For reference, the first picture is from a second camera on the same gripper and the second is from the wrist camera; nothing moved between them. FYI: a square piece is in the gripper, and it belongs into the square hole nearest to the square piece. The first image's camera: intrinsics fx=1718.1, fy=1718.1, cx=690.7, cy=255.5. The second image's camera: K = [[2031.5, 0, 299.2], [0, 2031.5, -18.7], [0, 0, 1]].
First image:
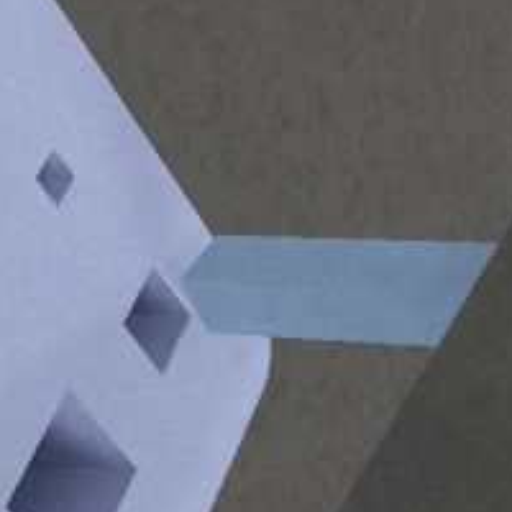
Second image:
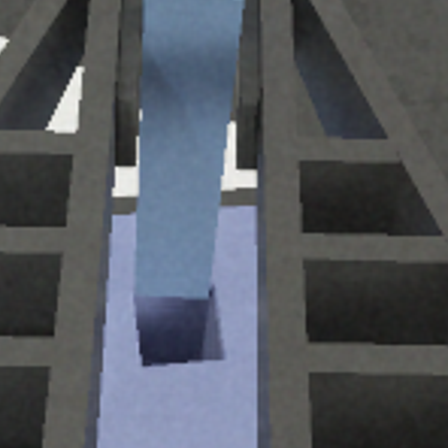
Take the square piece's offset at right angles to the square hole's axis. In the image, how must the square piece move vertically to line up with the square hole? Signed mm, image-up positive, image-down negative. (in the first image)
-3.5 mm
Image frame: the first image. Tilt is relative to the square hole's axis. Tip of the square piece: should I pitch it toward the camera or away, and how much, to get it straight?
Toward, 7°
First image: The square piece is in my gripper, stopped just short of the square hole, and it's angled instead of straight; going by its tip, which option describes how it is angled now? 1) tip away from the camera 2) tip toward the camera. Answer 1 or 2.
1
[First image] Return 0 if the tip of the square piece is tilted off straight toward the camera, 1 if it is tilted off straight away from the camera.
1
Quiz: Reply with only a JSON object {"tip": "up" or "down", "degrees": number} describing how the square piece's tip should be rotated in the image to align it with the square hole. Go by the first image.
{"tip": "down", "degrees": 3}
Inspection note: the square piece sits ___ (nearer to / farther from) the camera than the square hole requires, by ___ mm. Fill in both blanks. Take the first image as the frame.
Farther from, 2.7 mm
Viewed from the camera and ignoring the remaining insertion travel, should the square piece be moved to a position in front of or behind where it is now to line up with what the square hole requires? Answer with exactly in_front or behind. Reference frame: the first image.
in_front
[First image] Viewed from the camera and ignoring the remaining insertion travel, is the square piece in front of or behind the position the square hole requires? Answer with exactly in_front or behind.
behind
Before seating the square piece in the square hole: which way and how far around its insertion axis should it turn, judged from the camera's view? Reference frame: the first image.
counterclockwise 9°
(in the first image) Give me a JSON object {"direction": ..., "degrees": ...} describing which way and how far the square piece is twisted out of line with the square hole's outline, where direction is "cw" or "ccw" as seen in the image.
{"direction": "cw", "degrees": 9}
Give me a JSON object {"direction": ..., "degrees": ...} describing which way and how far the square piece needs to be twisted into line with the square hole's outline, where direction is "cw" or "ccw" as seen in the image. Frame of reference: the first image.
{"direction": "ccw", "degrees": 9}
